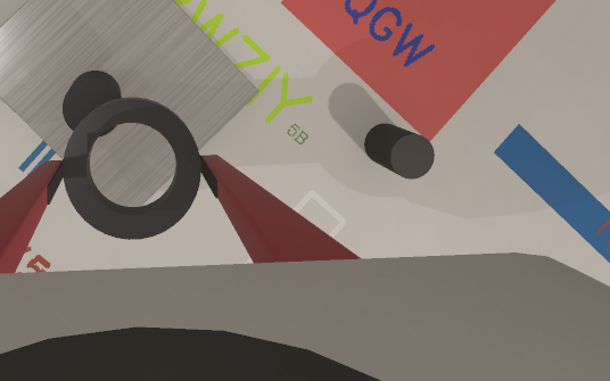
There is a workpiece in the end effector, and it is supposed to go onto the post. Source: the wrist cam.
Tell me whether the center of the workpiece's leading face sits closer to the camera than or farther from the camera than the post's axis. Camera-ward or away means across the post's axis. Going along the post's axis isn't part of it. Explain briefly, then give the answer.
Leading end at (132, 163), post at (92, 108)
Gap along the axis ≈ 5.6 mm
Pushed straight on, it lands at (131, 158)
Its miss has a component of 51.0 px farther from the camera
Scale that way ≈ 2.4 px/mm
Offset = 51.0 / 2.4 = 21.2 mm
Answer: farther

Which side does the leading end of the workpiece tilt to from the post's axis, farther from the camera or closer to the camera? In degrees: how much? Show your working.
If it were straight, the workpiece would be seen about 19° from end-on
It's seen about 13° from end-on
Its rear end leans 19 - 13 = 6° closer to the camera, so its leading end points farther from the camera
Answer: 6 degrees farther

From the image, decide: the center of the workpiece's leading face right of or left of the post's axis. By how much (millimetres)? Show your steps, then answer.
Leading end at (132, 163), post at (92, 108)
Gap along the axis ≈ 5.6 mm
Pushed straight on, it lands at (131, 158)
Its miss has a component of 39.1 px right
Scale that way ≈ 2.44 px/mm
Offset = 39.1 / 2.44 = 16.0 mm
Answer: 16.0 mm right
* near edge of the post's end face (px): (92, 78)
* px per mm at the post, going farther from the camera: 2.4
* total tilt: 8 degrees
